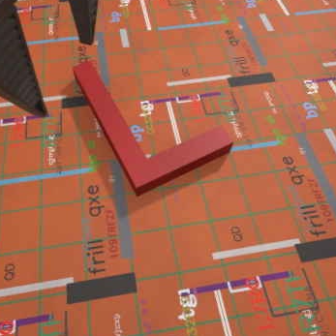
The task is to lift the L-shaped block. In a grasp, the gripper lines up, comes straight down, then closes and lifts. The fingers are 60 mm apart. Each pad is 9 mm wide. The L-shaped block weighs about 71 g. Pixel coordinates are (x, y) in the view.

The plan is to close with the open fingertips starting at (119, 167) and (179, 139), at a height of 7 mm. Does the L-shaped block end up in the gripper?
Yes.
